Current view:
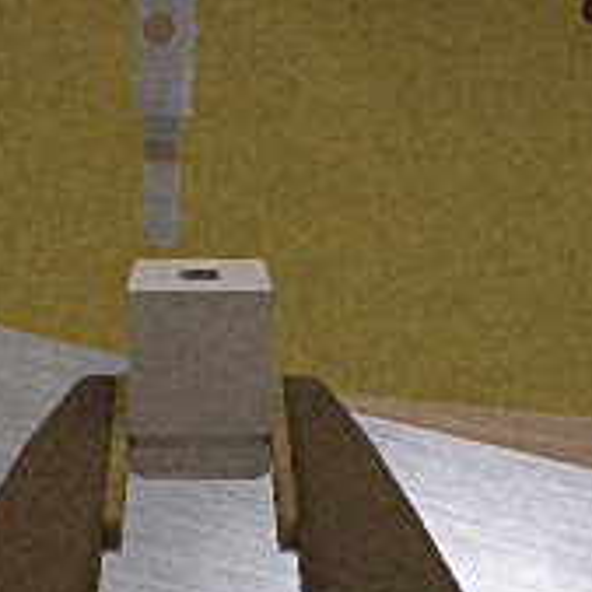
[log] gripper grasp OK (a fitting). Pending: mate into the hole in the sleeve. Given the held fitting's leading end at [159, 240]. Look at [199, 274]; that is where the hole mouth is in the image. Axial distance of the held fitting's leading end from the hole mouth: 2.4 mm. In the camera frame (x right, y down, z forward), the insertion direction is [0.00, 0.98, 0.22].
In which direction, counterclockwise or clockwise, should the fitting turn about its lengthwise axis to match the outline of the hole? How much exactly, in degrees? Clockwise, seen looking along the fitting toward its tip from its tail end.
Hard to tell from this view: somewhere between 17° clockwise and 18° counterclockwise. A closer look or another angle would help.
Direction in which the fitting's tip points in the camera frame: [-0.03, 0.98, 0.20]
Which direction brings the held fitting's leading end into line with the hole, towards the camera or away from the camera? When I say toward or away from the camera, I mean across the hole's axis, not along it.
Towards
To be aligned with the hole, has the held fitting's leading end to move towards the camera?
Yes
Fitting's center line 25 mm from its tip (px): [164, 48]
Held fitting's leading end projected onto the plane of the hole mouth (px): [159, 257]
